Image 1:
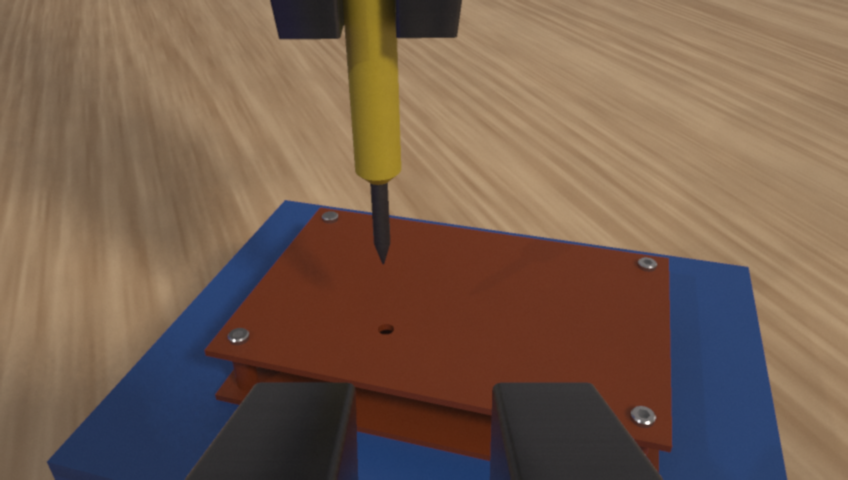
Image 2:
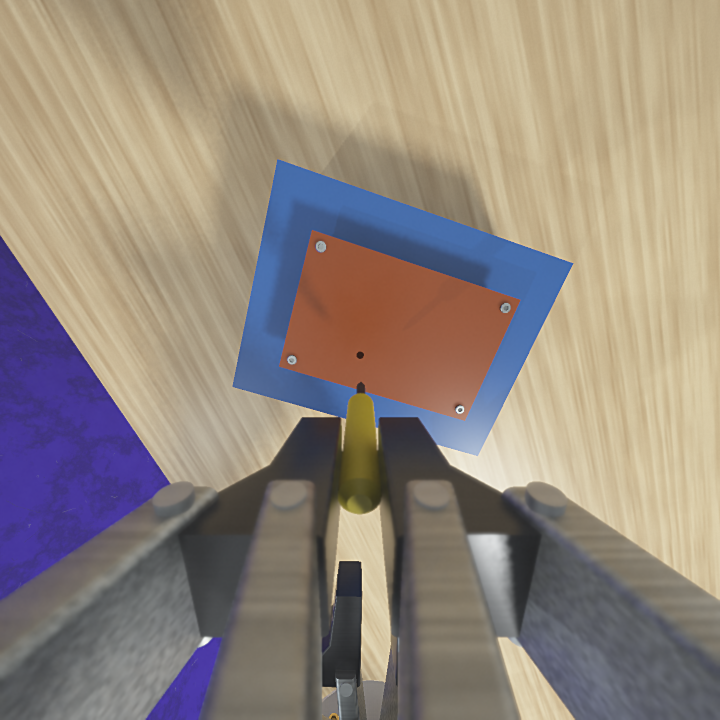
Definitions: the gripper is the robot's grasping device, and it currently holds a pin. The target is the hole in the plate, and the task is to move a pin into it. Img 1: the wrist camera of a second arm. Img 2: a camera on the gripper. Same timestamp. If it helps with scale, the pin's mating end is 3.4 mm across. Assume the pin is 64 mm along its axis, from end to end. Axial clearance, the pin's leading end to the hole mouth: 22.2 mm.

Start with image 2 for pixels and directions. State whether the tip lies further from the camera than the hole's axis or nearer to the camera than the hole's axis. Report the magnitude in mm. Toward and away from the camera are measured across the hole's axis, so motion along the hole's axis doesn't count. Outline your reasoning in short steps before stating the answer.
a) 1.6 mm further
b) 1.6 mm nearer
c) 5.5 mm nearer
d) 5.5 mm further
Image 2: tip at (360, 382), hole at (360, 355)
Image 1: tip at (383, 263), hole at (386, 329)
Let g be the gap along the axis, d the offset away from image 2's camera, and s the offset to the right in image 2
s ≈ 0.4 mm
In image 2 it looks 11.1 mm out along the axis: 0.26 g + 0.97 d - 0.01 s = 11.1
In image 1 it looks 13.3 mm out along the axis: 0.76 g - 0.65 d - 0.04 s = 13.3
Solving: g = 22.2 mm, d = 5.5 mm
So: d
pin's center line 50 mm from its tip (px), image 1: (370, 14)
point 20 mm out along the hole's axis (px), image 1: (382, 256)
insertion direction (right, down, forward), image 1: [0.01, 0.84, 0.55]
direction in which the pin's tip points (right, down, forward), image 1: [0.01, 0.83, 0.55]
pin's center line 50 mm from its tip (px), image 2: (360, 457)
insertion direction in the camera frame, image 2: [0.00, -0.27, 0.96]
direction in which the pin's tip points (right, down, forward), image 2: [0.01, -0.28, 0.96]
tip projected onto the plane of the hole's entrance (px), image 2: (360, 366)
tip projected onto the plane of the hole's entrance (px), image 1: (387, 345)
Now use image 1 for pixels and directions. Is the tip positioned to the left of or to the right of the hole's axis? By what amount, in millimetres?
right, 0.1 mm
